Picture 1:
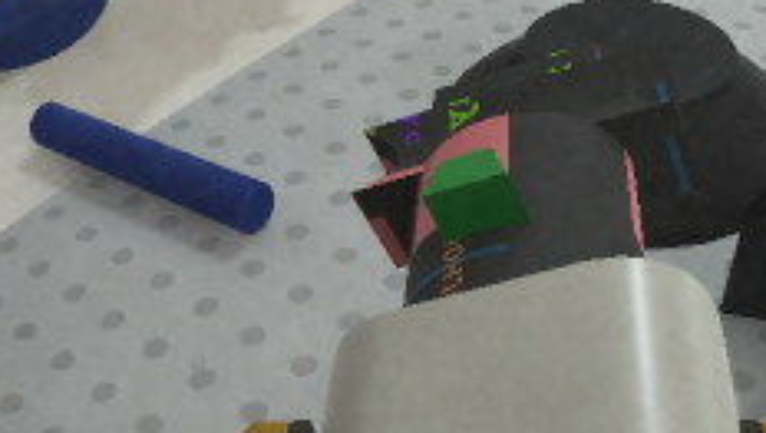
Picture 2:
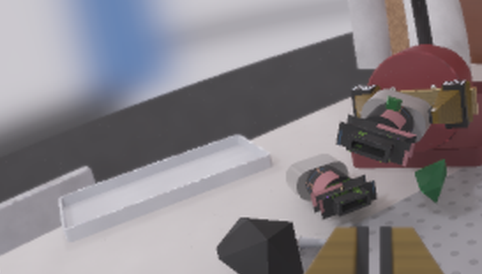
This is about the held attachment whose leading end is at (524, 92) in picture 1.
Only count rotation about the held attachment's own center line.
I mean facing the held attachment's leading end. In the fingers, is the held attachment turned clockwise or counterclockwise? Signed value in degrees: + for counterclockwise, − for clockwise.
-20

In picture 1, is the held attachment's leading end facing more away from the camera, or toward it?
away

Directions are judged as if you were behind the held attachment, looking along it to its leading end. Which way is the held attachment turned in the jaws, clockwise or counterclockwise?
counterclockwise

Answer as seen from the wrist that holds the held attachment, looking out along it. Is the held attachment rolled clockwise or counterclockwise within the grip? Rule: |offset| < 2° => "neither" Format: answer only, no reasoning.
counterclockwise

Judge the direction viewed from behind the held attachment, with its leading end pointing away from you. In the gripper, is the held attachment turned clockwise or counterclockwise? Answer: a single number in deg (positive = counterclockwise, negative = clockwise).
20
